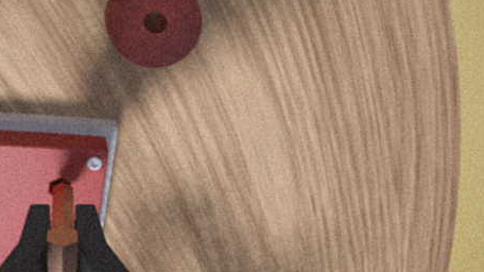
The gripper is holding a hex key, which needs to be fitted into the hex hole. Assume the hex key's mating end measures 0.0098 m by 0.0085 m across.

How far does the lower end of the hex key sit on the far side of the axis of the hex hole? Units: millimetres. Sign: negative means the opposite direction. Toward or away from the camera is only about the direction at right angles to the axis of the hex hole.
-3

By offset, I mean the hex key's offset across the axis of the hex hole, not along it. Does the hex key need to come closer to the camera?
No.

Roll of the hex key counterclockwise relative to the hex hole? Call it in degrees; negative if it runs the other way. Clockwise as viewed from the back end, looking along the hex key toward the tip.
4.1

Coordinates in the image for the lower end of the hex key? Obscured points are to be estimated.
[63, 191]

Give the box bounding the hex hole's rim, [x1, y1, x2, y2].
[49, 178, 70, 197]

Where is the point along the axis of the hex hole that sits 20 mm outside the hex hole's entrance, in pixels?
[59, 214]

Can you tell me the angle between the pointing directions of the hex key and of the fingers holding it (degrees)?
3.5°

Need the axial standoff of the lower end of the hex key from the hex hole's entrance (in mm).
7 mm

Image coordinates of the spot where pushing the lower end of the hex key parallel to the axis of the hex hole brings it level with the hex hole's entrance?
[63, 183]

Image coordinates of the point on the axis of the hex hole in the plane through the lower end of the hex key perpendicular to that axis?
[59, 197]

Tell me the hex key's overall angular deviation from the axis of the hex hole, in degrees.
0.0°
